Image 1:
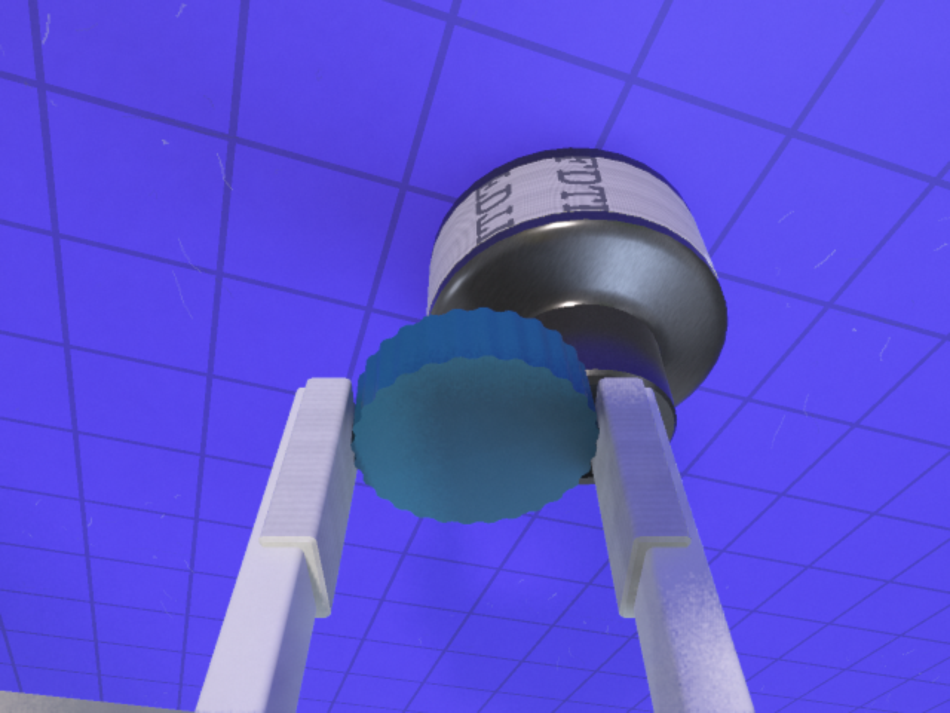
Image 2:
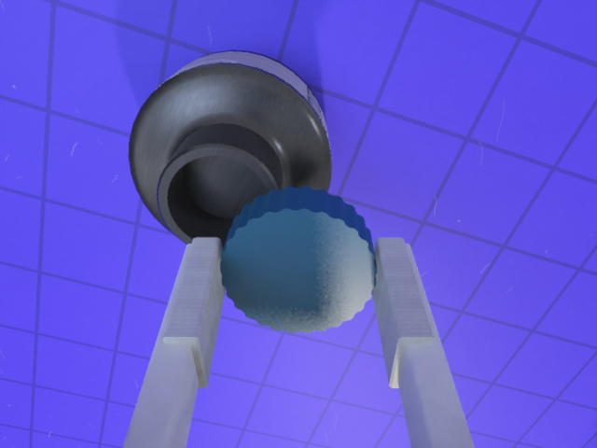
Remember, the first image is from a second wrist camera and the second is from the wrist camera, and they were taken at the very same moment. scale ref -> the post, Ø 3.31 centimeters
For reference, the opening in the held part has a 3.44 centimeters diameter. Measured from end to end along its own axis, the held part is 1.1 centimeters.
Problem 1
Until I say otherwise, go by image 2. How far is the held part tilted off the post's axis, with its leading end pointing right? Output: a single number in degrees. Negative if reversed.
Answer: 2.1
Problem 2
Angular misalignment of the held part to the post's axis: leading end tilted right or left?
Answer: Right
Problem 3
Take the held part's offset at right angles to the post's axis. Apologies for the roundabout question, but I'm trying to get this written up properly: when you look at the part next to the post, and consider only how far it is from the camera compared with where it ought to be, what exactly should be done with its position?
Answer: Move it closer to the camera
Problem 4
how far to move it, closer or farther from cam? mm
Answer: closer, 8.7 mm
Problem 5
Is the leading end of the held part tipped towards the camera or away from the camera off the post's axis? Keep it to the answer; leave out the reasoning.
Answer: Towards
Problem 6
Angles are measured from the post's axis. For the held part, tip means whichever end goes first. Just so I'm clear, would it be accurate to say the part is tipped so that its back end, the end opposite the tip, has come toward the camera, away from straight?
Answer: No
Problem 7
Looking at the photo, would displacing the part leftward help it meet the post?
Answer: Yes
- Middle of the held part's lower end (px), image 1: [473, 400]
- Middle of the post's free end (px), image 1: [588, 434]
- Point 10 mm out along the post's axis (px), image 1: [594, 478]
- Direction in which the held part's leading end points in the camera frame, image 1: [-0.05, -0.65, 0.75]
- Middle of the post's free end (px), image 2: [218, 204]
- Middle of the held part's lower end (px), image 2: [299, 251]
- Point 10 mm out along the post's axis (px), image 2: [212, 222]
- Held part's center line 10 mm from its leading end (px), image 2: [297, 273]
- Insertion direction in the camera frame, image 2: [0.00, -0.48, 0.88]
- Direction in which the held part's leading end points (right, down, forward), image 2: [0.05, -0.53, 0.85]
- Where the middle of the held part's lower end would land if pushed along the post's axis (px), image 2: [299, 245]
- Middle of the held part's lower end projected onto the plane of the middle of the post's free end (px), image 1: [473, 387]
